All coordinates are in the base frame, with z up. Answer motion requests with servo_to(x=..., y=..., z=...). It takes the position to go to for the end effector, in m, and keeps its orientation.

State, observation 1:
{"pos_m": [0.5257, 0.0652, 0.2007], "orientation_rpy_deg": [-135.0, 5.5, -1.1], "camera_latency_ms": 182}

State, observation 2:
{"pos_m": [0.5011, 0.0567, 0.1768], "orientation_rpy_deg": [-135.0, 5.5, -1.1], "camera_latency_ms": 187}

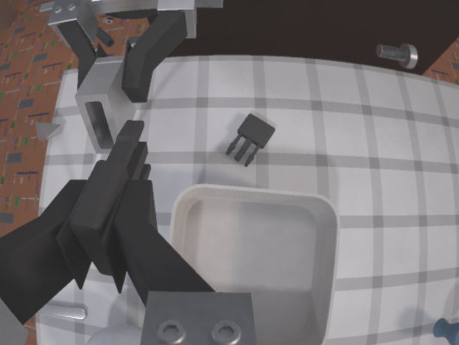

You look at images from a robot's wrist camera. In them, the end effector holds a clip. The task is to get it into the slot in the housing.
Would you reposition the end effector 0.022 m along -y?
servo_to(x=0.5011, y=0.0347, z=0.1768)

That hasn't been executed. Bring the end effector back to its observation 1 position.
servo_to(x=0.5257, y=0.0652, z=0.2007)
